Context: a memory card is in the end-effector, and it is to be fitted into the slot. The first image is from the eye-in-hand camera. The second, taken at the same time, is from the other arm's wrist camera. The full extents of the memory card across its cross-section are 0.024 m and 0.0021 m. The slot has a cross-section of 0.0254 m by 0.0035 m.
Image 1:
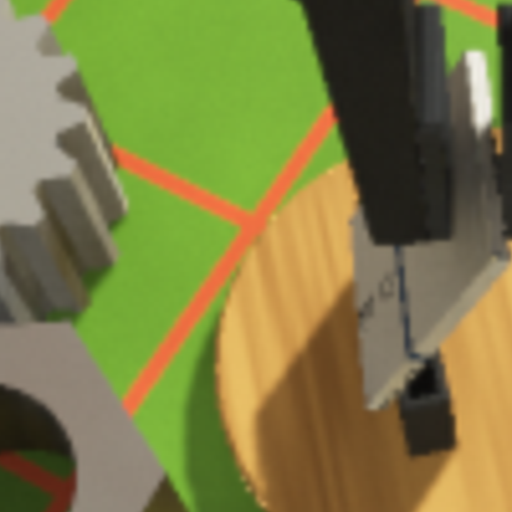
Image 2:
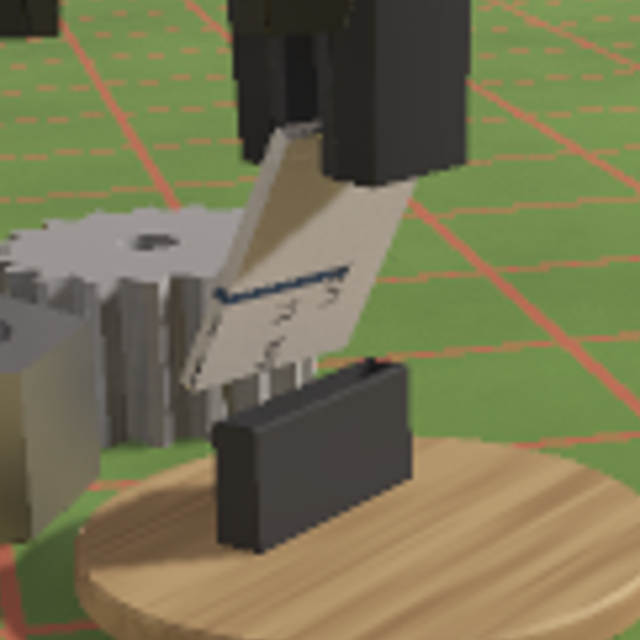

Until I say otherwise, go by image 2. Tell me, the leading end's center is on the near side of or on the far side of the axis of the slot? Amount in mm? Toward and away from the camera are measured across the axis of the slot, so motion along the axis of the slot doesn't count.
0.7 mm to the far side
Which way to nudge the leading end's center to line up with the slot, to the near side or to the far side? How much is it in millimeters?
0.7 mm to the near side
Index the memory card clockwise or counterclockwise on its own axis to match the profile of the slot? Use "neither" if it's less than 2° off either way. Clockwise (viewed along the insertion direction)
counterclockwise
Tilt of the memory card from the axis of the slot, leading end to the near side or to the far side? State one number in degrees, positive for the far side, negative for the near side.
19
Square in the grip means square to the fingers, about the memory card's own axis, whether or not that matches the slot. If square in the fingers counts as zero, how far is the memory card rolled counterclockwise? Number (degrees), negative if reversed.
7
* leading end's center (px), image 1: [365, 313]
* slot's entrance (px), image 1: [402, 297]
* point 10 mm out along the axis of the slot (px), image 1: [395, 255]
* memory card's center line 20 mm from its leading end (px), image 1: [438, 218]
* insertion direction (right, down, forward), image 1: [0.04, 0.35, 0.94]
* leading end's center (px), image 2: [265, 364]
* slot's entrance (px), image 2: [313, 391]
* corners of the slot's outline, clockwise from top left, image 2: [228, 420], [369, 360], [394, 364], [253, 425]
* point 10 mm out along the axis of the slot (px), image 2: [310, 302]
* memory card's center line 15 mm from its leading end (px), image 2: [310, 253]
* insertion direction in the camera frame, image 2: [0.06, 0.96, 0.29]
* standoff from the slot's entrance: 3.1 mm
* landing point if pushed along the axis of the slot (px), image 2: [266, 391]
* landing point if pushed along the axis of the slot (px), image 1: [367, 326]
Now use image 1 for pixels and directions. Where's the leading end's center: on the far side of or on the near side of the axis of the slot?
near side
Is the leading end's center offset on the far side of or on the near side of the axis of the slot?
near side
